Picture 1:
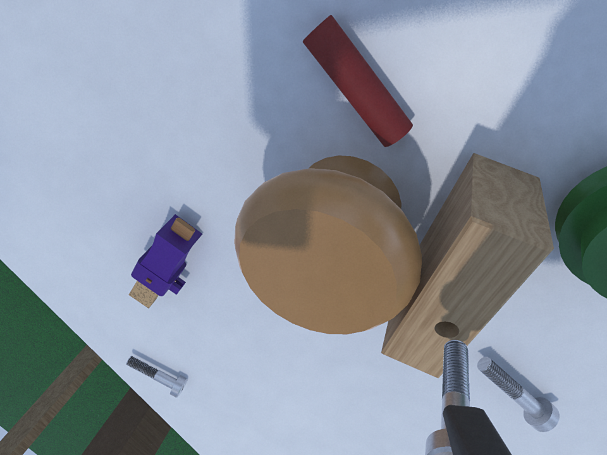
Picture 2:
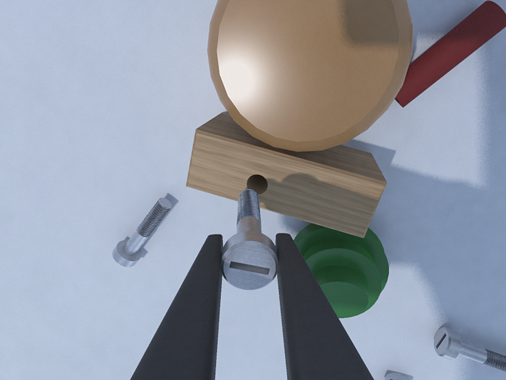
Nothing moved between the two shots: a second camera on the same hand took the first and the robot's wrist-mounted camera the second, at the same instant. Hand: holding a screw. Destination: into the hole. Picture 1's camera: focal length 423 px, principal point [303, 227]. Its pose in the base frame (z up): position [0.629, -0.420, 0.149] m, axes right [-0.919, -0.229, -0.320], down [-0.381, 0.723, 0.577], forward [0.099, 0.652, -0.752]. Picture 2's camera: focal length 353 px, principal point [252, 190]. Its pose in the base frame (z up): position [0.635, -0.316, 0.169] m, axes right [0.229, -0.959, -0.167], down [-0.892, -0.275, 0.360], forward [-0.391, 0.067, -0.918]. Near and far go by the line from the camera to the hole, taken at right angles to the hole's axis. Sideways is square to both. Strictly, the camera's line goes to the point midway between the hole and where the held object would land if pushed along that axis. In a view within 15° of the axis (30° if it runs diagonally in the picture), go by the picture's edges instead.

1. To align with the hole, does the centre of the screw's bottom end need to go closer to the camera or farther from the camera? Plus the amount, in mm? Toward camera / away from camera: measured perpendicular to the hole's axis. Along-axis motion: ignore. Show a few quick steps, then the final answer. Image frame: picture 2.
Picture 2: tip at [248, 198], hole at [257, 184]
Picture 1: tip at [455, 348], hole at [446, 329]
Let g be the gap along the axis, d the offset away from picture 2's camera, and s the offset to the right in picture 2
s ≈ -0.8 mm
In picture 2 it looks 6.1 mm out along the axis: 0.38 g + 0.93 d + 0.01 s = 6.1
In picture 1 it looks 5.7 mm out along the axis: 0.75 g + 0.35 d - 0.57 s = 5.7
Solving: g = 4.9 mm, d = 4.6 mm
So: 4.6 mm closer
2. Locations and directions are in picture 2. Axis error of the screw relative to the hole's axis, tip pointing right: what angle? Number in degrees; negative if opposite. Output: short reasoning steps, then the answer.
Tip at [248, 198]
30 mm back along its center line: [249, 236]
If it were straight, that would be at [230, 235]
The difference has a component of 17.0 px right
At about 3.3 px/mm, that's 17.0 / 3.3 = 5.2 mm
Its tail end leans asin(5.2 / 30) = 10° that way, so its tip points left
So: -10
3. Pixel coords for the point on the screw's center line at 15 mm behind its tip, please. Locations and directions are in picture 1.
[455, 379]
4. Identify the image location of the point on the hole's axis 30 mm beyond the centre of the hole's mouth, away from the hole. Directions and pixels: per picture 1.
[440, 405]
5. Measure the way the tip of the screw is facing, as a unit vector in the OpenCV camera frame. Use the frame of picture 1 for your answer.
[0.31, -0.42, 0.85]
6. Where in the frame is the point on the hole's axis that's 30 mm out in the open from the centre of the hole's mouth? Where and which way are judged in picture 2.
[242, 217]
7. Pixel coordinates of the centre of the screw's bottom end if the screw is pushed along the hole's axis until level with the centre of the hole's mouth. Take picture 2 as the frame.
[250, 193]
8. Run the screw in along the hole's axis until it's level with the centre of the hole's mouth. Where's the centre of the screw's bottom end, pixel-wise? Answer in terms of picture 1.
[456, 337]
